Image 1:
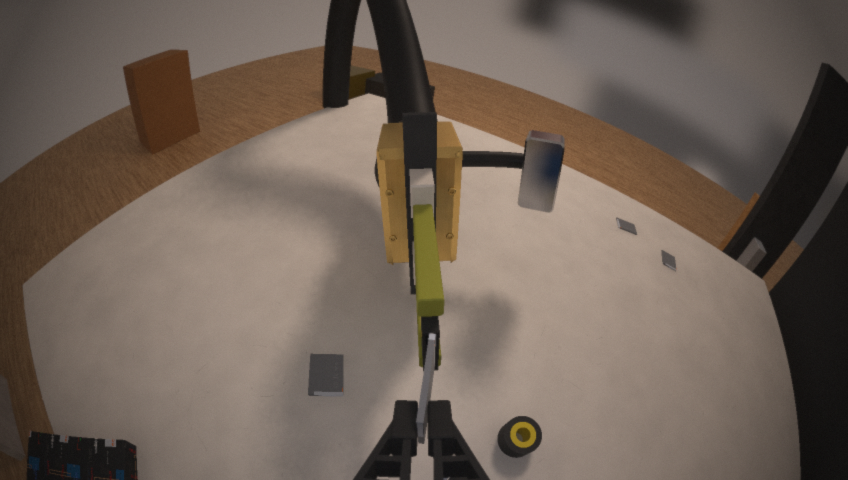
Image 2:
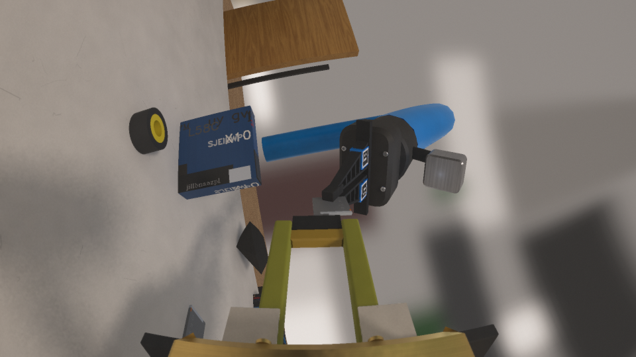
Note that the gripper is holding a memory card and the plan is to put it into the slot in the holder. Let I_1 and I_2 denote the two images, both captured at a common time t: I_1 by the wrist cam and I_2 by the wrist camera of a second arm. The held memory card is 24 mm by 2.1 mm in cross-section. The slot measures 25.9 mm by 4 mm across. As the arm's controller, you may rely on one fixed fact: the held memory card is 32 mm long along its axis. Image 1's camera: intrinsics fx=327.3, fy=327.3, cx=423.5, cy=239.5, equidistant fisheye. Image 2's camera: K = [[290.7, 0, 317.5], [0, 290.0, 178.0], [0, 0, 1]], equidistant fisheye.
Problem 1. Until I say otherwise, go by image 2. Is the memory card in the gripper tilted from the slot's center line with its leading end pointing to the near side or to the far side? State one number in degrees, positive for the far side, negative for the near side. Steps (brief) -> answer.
Leading end at (333,214)
20 mm back along its center line: (330,203)
If it were straight, that would be at (331,199)
The difference has a component of 4.4 px to the far side
At about 1.26 px/mm, that's 4.4 / 1.26 = 3.5 mm
Its back end leans asin(3.5 / 20) = 10° that way, so its leading end points to the near side
So: -10

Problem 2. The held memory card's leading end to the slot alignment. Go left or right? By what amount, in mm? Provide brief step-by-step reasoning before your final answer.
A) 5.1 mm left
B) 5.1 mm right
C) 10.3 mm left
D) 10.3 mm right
Leading end at (333,214), slot at (316,220)
Gap along the axis ≈ 5.7 mm
Pushed straight in, it lands at (333,219)
Its miss has a component of 17.0 px right
Scale that way ≈ 1.65 px/mm
Offset = 17.0 / 1.65 = 10.3 mm
So: C

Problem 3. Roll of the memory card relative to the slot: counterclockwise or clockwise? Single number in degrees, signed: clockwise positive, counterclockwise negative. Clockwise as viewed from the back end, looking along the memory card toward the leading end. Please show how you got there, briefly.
Across its leading end, its midline runs from (313,215) to (352,213)
Matched to the slot, that would run from (313,215) to (352,213)
So it's rolled about 0°
So: 0

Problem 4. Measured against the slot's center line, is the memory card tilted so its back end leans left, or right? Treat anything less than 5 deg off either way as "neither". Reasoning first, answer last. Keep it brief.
Leading end at (333,214)
20 mm back along its center line: (330,203)
If it were straight, that would be at (331,199)
The difference has a component of 1.3 px left
At about 1.45 px/mm, that's 1.3 / 1.45 = 0.9 mm
Its back end leans asin(0.9 / 20) = 3° that way, so its leading end points right
So: neither
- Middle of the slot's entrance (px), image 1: (430,353)
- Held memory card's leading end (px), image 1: (432,351)
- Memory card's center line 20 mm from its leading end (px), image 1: (425,401)
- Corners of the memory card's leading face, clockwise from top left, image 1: (429,333), (435,333), (434,367), (429,366)
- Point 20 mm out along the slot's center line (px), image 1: (434,398)
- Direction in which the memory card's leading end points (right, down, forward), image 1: [0.13, -0.63, 0.76]
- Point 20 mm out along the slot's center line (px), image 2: (316,203)
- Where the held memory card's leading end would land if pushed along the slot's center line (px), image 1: (431,339)

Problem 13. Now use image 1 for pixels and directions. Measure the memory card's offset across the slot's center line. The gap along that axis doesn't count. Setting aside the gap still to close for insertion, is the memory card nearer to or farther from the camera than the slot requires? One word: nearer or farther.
nearer

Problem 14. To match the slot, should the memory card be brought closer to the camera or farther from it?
Farther
